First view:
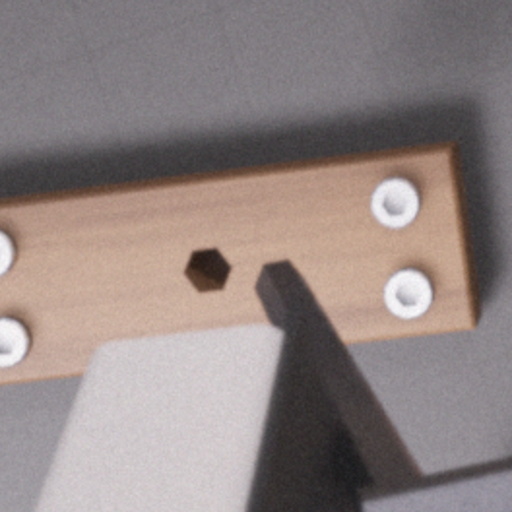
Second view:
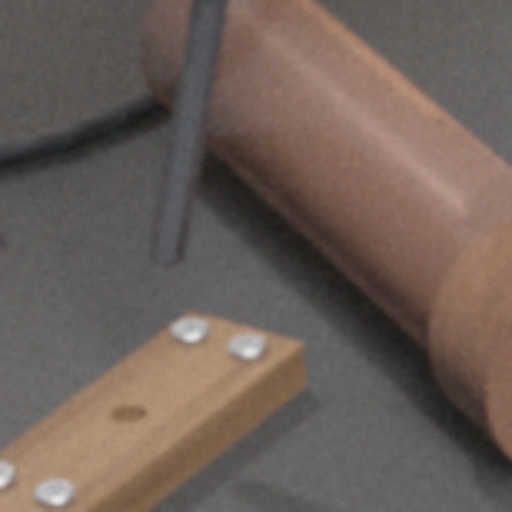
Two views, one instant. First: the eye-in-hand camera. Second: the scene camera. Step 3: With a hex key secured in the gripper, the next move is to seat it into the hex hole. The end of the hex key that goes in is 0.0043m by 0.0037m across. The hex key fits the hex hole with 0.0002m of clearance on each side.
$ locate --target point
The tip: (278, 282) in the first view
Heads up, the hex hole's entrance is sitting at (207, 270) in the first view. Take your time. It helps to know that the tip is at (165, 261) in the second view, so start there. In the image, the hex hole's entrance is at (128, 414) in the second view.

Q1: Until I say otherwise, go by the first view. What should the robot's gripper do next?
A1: Tilt the hex key's back end 18.6° left, pivoting on its tip. Shift the hex key 10 mm left and 2 mm down in the image. Then slide it straight in.
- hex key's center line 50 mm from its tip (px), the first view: (378, 470)
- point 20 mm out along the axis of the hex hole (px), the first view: (144, 318)
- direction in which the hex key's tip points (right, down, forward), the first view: [-0.26, -0.11, 0.96]
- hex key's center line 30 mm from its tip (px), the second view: (208, 15)
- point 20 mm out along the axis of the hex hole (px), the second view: (116, 263)
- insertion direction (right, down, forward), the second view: [0.02, 0.92, 0.38]
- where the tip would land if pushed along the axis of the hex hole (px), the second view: (174, 374)
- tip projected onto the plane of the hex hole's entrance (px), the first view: (314, 249)

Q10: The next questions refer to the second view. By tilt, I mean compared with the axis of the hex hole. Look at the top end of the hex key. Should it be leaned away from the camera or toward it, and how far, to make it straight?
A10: Toward the camera, 12.4 degrees

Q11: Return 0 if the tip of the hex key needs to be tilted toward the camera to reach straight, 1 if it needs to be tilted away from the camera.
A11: 1

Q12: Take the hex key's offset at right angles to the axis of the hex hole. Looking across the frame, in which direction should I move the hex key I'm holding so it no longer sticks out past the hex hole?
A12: To the left.

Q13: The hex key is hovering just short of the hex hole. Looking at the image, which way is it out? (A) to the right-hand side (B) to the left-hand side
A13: A
